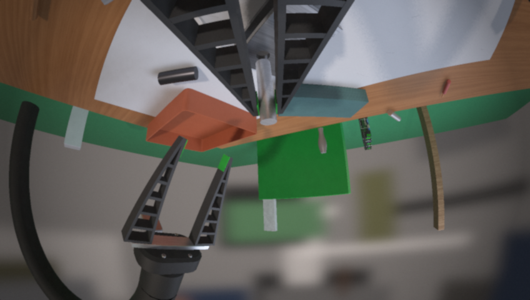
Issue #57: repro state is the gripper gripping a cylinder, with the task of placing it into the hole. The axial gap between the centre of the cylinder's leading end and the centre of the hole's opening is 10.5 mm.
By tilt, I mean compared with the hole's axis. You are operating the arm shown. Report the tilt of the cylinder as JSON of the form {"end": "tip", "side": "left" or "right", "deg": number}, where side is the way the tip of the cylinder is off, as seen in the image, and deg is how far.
{"end": "tip", "side": "left", "deg": 2}
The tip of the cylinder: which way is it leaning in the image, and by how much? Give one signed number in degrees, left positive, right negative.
2°
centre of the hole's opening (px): (263, 55)
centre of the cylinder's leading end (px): (262, 63)
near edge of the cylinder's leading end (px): (262, 58)
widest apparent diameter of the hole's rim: 14 px
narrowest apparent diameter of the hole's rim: 9 px
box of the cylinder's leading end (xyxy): [255, 58, 270, 67]
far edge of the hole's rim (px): (263, 59)
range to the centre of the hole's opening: 18.1 cm
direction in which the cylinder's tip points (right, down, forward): [-0.08, -0.97, 0.25]
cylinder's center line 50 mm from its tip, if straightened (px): (265, 113)
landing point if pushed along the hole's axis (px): (262, 55)
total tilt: 2°
